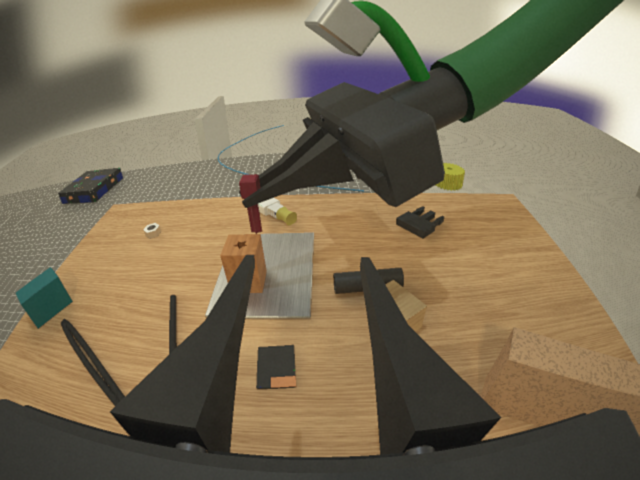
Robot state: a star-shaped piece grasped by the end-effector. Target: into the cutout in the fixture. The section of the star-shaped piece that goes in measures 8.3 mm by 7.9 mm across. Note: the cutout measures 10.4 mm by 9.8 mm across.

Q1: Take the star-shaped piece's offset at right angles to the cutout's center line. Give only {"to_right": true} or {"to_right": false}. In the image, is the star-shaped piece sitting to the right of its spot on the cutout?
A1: {"to_right": true}
